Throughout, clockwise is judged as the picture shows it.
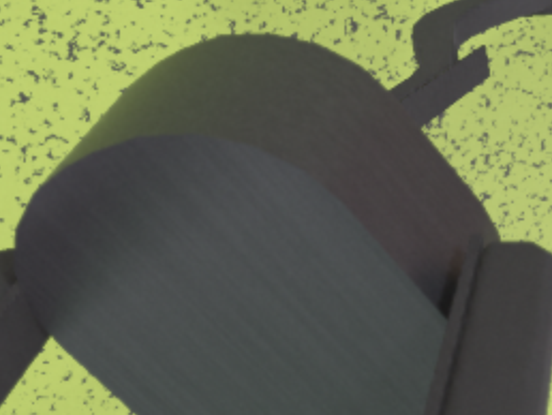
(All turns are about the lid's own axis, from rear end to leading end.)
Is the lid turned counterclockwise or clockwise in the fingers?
Counterclockwise
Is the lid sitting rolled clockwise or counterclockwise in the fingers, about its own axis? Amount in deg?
Counterclockwise, 30°
